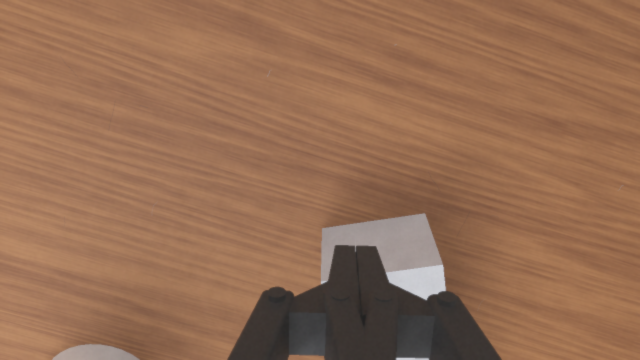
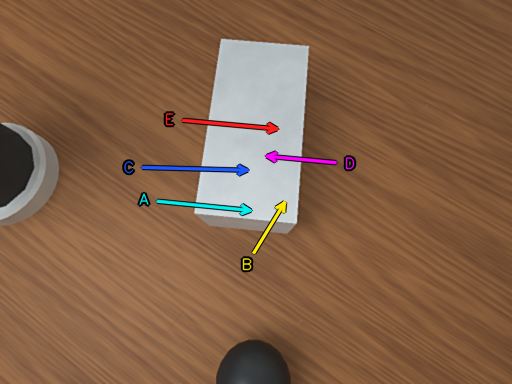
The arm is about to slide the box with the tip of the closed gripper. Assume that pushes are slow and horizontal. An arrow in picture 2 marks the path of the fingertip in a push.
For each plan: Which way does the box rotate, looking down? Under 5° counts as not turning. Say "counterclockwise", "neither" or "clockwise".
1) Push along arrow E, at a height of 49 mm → clockwise
